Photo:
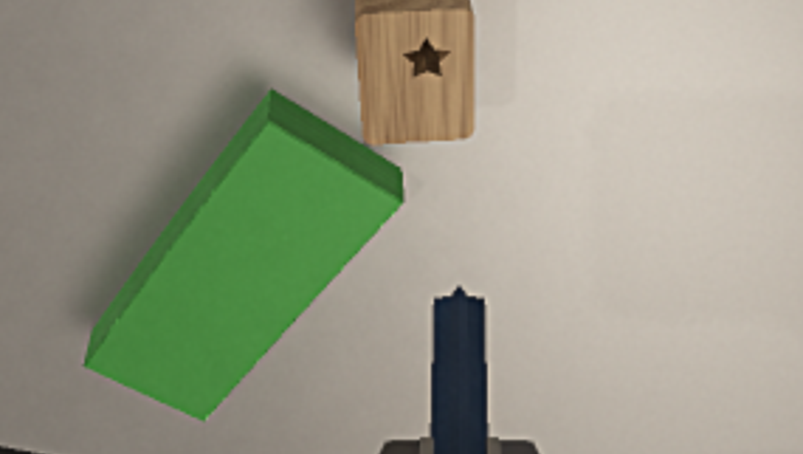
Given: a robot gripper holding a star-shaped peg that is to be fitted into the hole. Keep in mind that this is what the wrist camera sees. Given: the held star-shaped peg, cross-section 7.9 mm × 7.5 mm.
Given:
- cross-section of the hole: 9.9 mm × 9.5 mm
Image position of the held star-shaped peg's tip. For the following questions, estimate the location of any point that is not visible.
x=459, y=301
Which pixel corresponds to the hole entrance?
x=426, y=59
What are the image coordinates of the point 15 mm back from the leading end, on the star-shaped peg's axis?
x=459, y=375
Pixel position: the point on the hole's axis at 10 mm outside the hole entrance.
x=430, y=82
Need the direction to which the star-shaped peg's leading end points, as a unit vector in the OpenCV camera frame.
[0.00, -0.74, 0.68]
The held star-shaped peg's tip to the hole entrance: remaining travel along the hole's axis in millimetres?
69.8 mm
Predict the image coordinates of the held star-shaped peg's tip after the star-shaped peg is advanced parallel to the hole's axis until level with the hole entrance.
x=427, y=82
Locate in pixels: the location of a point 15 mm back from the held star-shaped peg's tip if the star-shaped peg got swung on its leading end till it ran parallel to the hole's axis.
x=469, y=370
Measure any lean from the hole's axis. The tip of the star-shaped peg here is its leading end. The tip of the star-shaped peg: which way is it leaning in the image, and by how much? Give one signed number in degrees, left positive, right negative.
-6°
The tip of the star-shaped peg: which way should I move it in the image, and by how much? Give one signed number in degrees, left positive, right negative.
6°
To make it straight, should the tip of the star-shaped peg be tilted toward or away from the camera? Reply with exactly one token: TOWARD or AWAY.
AWAY
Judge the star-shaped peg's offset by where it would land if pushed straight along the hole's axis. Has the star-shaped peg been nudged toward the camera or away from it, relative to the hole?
Away from it
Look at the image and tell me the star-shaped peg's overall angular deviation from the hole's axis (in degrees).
7
